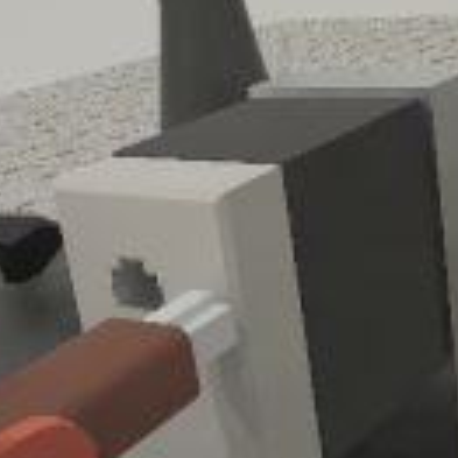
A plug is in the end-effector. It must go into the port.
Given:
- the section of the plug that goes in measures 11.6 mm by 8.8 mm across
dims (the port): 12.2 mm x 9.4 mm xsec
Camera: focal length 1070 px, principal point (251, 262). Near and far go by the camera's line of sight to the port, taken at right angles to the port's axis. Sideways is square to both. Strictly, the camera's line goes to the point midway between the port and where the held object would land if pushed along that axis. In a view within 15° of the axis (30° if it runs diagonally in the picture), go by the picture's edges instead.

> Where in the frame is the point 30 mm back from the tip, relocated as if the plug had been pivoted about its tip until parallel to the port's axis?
(81, 396)
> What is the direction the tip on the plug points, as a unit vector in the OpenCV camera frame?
[0.56, -0.35, 0.75]
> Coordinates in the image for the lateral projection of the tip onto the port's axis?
(130, 293)
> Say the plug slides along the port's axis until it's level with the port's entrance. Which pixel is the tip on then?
(214, 316)
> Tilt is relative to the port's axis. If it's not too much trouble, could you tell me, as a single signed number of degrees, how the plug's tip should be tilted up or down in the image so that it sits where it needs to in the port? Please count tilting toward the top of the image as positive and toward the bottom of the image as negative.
-1.7°
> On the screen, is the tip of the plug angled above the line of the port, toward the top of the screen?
Yes
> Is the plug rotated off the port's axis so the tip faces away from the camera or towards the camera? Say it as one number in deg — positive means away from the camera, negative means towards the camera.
3.3
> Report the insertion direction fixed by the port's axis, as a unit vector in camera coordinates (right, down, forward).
[0.61, -0.35, 0.71]
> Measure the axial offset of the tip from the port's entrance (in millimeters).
2 mm
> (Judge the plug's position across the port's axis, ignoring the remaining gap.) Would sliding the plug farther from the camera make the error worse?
No
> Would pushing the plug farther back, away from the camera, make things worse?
No
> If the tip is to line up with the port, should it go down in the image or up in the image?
Up
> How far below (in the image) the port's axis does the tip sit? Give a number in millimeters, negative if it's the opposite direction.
11
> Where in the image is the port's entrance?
(137, 289)
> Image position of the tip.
(208, 320)
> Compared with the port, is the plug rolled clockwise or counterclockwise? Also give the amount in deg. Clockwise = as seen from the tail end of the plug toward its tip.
Counterclockwise, 1.2°
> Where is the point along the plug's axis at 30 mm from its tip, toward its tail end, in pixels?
(90, 398)
